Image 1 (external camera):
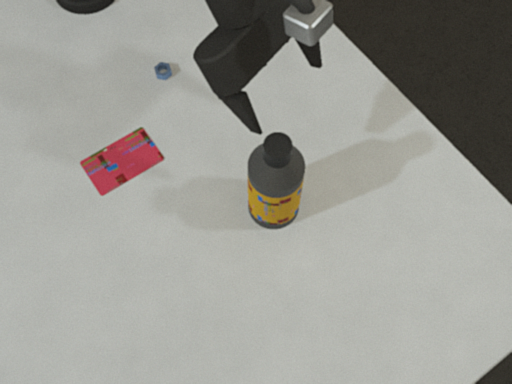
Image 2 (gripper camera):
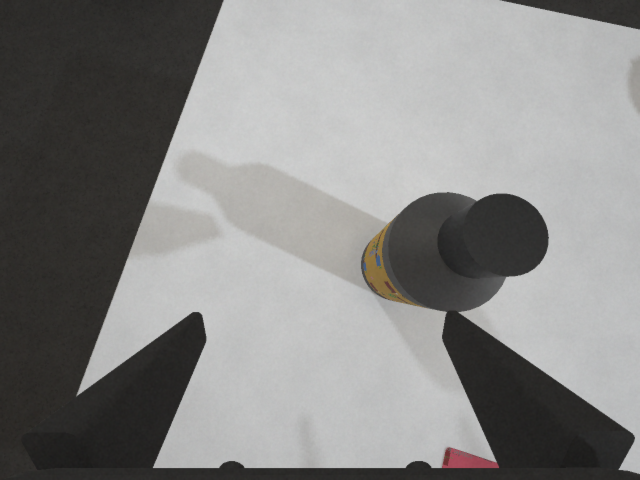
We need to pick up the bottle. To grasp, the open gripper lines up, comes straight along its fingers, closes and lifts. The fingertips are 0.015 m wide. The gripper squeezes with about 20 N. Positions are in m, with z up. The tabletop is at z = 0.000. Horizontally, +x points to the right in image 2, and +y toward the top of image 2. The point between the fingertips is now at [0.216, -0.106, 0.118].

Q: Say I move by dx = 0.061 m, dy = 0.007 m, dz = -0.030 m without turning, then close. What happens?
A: It slips out as the fingers close.
